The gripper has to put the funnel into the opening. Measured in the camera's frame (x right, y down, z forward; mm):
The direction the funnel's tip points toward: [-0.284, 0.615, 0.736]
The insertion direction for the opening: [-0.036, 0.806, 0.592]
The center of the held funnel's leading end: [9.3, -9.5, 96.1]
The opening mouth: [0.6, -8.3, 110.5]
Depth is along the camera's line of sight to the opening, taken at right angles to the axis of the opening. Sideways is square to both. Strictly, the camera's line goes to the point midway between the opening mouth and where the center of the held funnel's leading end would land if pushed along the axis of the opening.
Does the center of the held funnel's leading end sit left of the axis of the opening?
no

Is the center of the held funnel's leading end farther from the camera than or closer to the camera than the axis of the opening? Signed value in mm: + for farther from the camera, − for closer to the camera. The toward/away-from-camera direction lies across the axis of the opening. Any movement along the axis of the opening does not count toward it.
-10.2

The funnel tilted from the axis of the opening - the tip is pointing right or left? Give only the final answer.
left

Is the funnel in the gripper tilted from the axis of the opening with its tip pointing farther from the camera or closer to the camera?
farther
